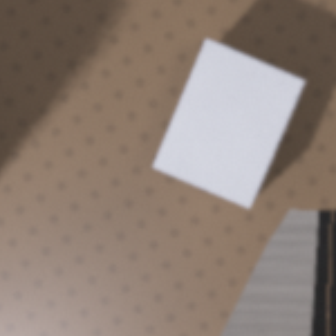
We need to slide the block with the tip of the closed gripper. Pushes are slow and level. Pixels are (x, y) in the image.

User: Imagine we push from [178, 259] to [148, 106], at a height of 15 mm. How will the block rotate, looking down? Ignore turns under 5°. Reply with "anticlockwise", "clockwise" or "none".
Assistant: clockwise
